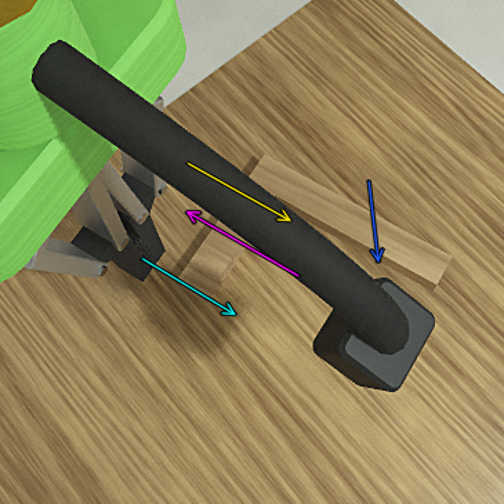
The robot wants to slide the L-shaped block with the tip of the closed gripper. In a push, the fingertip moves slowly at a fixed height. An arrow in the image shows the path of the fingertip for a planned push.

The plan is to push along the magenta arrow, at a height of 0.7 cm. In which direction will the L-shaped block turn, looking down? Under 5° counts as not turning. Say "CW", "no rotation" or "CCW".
CW

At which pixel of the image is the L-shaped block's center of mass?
(303, 228)

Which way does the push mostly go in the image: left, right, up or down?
left
